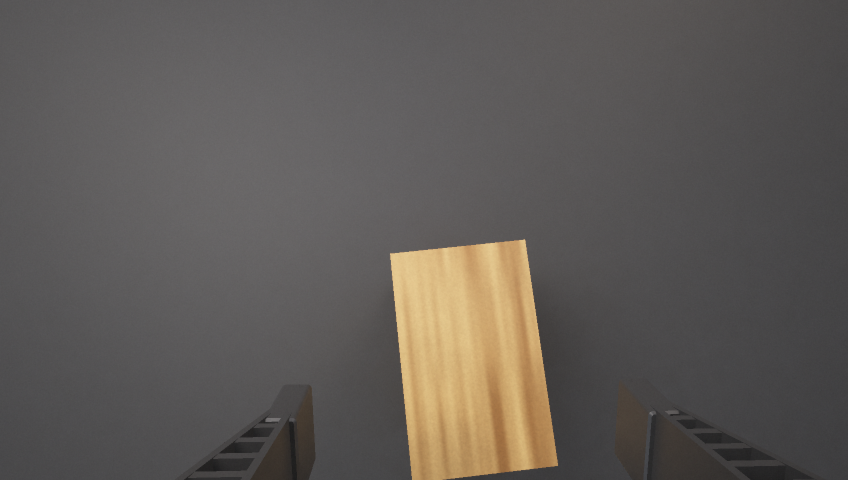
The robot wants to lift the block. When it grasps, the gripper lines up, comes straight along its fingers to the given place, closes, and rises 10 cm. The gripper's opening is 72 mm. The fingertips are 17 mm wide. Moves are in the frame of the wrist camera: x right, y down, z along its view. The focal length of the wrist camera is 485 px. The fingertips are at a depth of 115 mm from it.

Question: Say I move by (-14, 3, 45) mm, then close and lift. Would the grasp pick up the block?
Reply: No.
